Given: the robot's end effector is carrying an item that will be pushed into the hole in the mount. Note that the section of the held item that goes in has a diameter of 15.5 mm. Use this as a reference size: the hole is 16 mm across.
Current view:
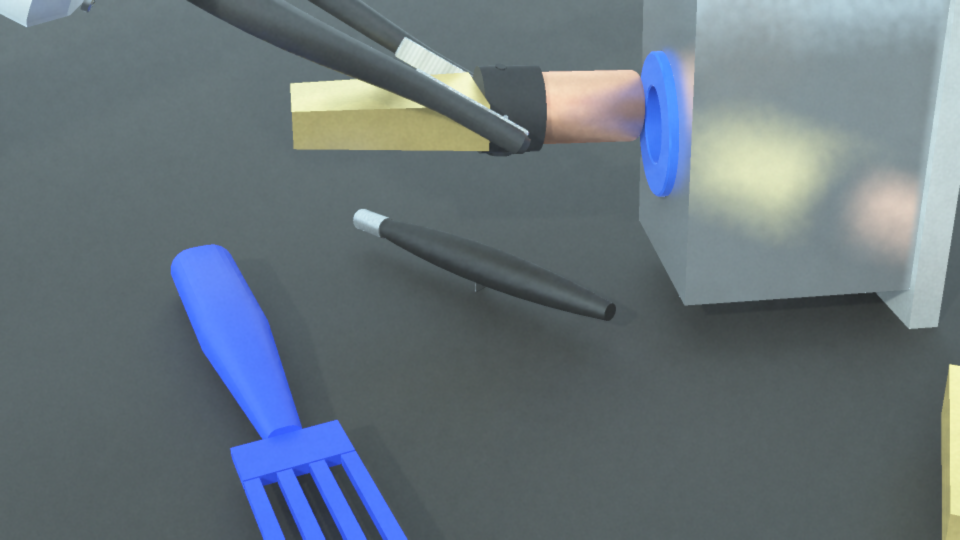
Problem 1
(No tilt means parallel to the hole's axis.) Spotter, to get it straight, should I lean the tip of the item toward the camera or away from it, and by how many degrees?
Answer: Toward the camera, 7°
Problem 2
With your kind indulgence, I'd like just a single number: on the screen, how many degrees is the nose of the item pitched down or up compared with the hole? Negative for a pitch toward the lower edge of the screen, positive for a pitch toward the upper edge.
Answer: -2°
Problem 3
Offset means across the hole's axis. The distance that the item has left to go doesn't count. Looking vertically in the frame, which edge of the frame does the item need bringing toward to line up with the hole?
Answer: The bottom edge
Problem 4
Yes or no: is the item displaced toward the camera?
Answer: No
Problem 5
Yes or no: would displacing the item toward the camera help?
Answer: Yes
